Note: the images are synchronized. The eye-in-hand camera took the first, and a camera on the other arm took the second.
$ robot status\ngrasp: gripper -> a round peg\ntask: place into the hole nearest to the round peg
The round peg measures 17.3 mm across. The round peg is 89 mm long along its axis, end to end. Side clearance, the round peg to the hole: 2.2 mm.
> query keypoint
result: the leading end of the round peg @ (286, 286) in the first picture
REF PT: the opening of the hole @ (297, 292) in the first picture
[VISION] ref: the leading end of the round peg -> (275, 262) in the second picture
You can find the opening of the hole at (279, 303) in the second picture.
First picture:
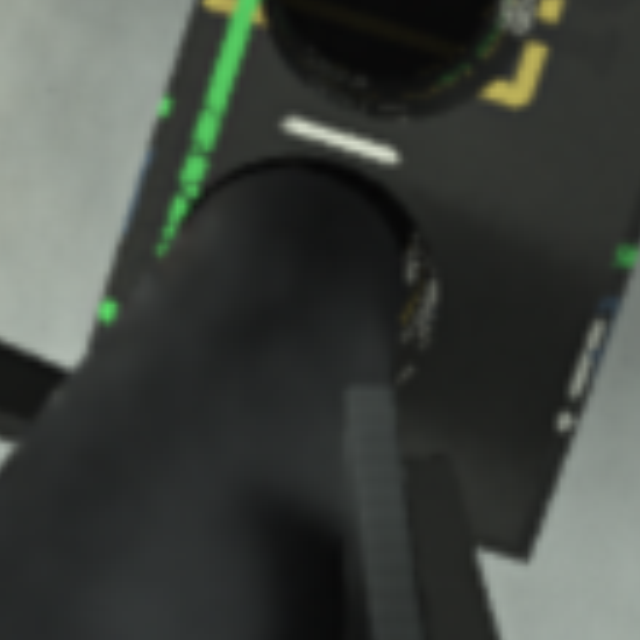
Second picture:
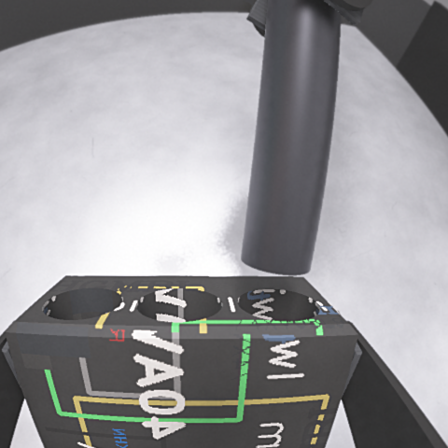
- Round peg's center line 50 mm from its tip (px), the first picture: (185, 514)
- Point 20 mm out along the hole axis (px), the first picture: (290, 344)
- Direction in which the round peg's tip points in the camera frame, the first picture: [0.06, -0.20, 0.98]
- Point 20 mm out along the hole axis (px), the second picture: (286, 226)
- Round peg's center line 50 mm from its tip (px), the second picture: (301, 57)
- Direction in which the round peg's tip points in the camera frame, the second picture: [-0.09, 0.92, 0.39]
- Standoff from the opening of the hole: 11.2 mm
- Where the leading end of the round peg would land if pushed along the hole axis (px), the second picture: (271, 305)
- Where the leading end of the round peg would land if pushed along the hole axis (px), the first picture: (290, 260)
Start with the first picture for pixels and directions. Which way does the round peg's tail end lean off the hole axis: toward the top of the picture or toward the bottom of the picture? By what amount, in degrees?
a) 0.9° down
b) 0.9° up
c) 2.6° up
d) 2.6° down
d
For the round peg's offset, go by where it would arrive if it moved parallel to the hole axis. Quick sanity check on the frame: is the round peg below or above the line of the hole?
Above
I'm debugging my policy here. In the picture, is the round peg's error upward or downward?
Upward
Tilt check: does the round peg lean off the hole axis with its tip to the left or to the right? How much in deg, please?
Right, 4.1°
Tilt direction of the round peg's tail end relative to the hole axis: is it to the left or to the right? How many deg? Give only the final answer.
Left, 4.1°
